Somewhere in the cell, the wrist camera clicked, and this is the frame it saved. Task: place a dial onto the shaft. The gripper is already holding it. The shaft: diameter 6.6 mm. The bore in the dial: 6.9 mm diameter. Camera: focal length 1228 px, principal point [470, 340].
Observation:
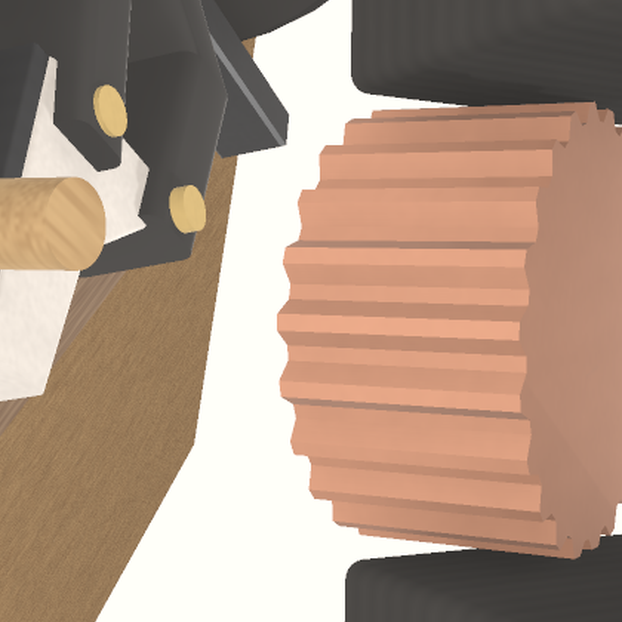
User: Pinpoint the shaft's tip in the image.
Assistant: [76, 224]
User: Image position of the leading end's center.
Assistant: [389, 323]
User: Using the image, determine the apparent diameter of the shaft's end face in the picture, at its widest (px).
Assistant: 94 px
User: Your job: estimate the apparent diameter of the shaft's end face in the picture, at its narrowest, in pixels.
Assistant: 60 px
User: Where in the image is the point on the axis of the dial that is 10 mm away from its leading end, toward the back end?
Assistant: [538, 329]
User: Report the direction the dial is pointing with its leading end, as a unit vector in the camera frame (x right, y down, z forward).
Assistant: [-0.92, -0.04, 0.39]
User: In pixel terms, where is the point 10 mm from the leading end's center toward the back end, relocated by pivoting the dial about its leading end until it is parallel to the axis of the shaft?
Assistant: [540, 328]
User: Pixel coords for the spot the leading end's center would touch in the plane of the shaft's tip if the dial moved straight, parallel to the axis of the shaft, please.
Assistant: [67, 314]
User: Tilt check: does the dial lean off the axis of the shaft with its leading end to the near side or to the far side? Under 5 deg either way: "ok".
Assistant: ok
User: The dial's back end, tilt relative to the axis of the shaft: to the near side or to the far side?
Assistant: near side
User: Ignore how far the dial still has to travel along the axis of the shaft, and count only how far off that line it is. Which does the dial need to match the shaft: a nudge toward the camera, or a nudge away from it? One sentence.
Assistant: It needs a nudge away from the camera.
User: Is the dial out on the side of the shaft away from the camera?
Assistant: No
